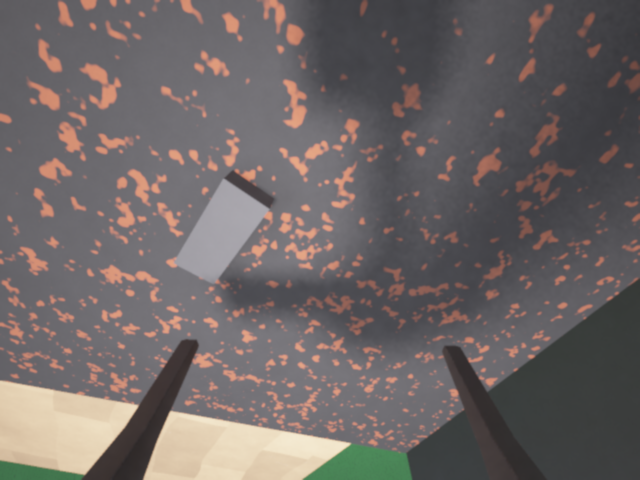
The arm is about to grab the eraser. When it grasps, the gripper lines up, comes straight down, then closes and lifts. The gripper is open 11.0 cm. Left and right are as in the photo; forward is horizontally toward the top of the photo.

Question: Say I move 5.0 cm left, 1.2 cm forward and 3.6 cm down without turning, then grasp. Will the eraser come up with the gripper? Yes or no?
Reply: No
